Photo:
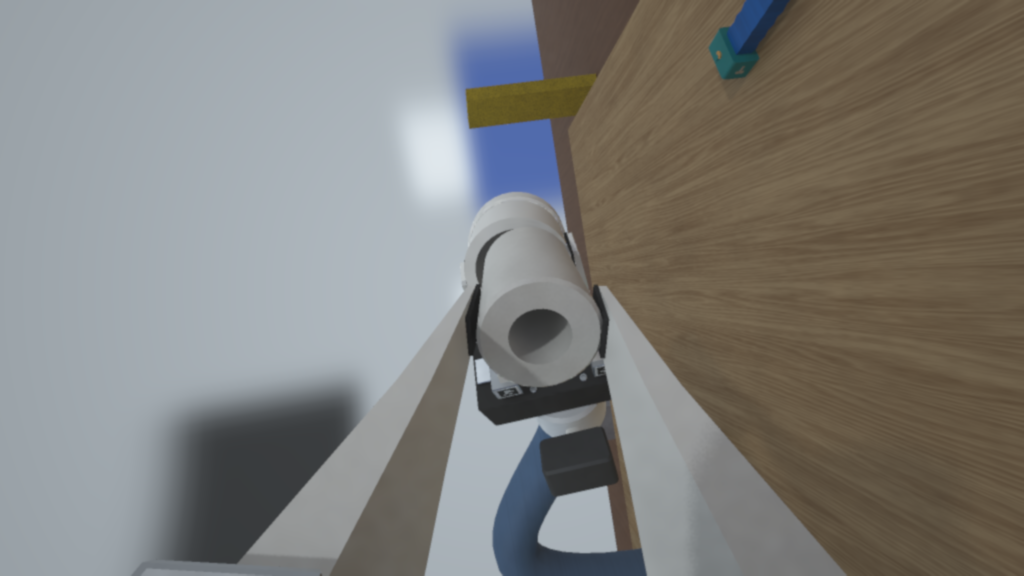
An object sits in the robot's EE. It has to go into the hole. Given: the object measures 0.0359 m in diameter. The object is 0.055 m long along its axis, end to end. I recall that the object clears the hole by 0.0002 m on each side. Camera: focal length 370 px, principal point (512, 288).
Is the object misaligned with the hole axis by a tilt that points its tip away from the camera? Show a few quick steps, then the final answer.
Tip at (527, 269)
50 mm back along its center line: (538, 329)
If it were straight, that would be at (533, 336)
The difference has a component of 7.0 px towards the camera
At about 2.87 px/mm, that's 7.0 / 2.87 = 2.4 mm
Its rear end leans asin(2.4 / 50) = 3° that way, so its tip points away from the camera
Final answer: Yes
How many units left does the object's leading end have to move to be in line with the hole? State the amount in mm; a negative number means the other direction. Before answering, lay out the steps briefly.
Tip at (527, 269), hole at (518, 270)
Gap along the axis ≈ 2.9 mm
Pushed straight in, it lands at (527, 266)
Its miss has a component of 9.3 px right
Scale that way ≈ 2.36 px/mm
Offset = 9.3 / 2.36 = 3.9 mm
Final answer: 3.9
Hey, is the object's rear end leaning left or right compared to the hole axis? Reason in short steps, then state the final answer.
Tip at (527, 269)
50 mm back along its center line: (538, 329)
If it were straight, that would be at (533, 336)
The difference has a component of 6.0 px right
At about 3.41 px/mm, that's 6.0 / 3.41 = 1.8 mm
Its rear end leans asin(1.8 / 50) = 2° that way, so its tip points left
Final answer: Right
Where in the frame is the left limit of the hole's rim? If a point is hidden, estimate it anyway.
(475, 272)
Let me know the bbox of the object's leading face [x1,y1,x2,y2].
[484, 227, 570, 307]
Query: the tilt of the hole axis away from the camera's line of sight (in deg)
24
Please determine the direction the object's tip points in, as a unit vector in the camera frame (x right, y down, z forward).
[-0.03, -0.40, 0.92]
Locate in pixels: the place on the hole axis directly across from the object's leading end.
(518, 272)
